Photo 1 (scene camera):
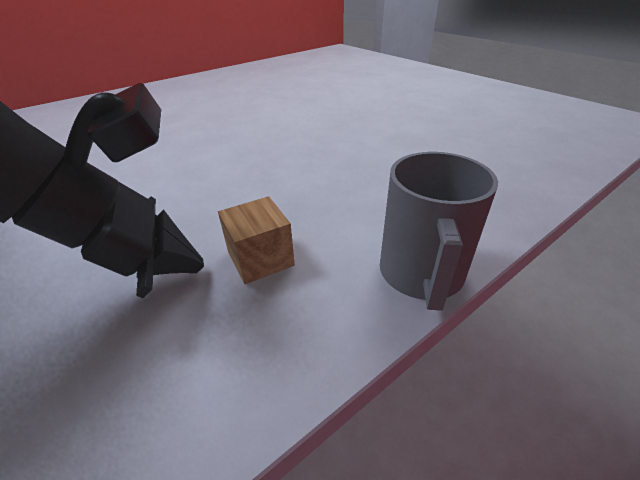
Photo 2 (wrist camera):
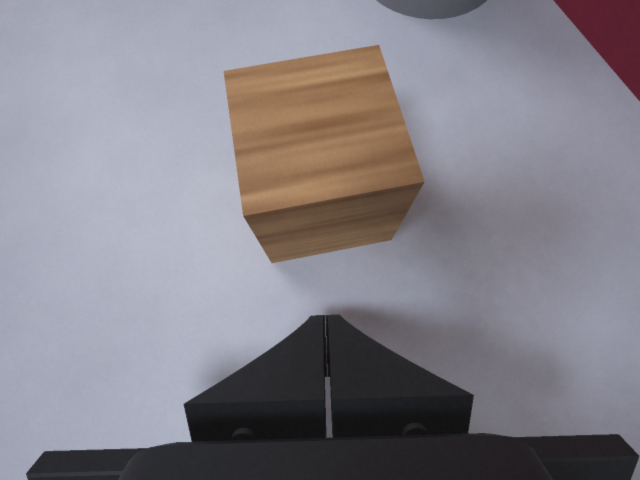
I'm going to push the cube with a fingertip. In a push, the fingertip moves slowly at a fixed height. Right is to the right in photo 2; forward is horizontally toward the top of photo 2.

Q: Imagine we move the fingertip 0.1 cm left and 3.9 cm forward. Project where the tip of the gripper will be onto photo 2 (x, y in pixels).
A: [321, 229]

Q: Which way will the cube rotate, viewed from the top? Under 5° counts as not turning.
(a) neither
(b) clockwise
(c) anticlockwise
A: a
